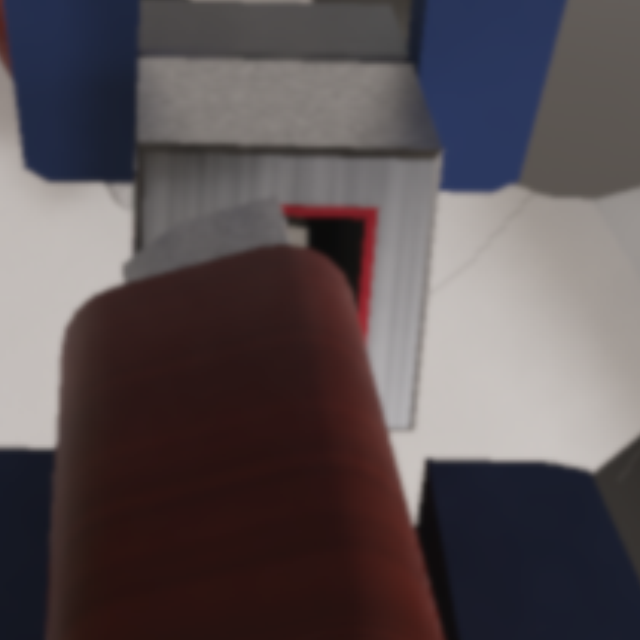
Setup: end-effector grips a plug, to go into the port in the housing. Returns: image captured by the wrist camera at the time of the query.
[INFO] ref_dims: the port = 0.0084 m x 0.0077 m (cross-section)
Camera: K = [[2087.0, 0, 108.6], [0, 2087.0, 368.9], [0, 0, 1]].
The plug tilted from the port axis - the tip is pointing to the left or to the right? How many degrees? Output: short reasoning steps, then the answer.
Tip at (219, 296)
20 mm back along its center line: (246, 521)
If it were straight, that would be at (237, 530)
The difference has a component of 9.9 px to the right
At about 28.25 px/mm, that's 9.9 / 28.25 = 0.4 mm
Its back end leans asin(0.4 / 20) = 1° that way, so its tip points to the left
=> Left, 1 deg

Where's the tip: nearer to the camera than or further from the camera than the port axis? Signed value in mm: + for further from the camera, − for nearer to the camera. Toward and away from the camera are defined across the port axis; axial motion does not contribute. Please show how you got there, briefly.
Tip at (219, 296), port at (281, 294)
Gap along the axis ≈ 8.6 mm
Pushed straight in, it lands at (214, 221)
Its miss has a component of 80.3 px nearer to the camera
Scale that way ≈ 19.04 px/mm
Offset = 80.3 / 19.04 = 4.2 mm
=> -4.2

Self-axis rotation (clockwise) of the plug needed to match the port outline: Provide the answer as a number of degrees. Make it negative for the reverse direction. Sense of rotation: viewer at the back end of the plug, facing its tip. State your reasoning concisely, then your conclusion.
Across its tip, its midline runs from (140, 317) to (300, 274)
Matched to the port, that would run from (136, 294) to (302, 298)
So it's rolled about 18° anticlockwise
=> 18

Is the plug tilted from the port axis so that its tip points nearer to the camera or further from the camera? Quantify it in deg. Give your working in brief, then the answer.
Tip at (219, 296)
20 mm back along its center line: (246, 521)
If it were straight, that would be at (237, 530)
The difference has a component of 8.6 px nearer to the camera
At about 24.28 px/mm, that's 8.6 / 24.28 = 0.4 mm
Its back end leans asin(0.4 / 20) = 1° that way, so its tip points further from the camera
=> Further, 1 deg

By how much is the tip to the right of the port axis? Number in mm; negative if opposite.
-2.8

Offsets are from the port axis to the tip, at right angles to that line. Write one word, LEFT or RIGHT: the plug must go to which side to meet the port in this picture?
RIGHT
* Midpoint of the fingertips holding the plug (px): (253, 491)
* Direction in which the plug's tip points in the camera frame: [0.00, -0.43, 0.90]
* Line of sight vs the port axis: 25 deg
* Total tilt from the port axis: 1 deg
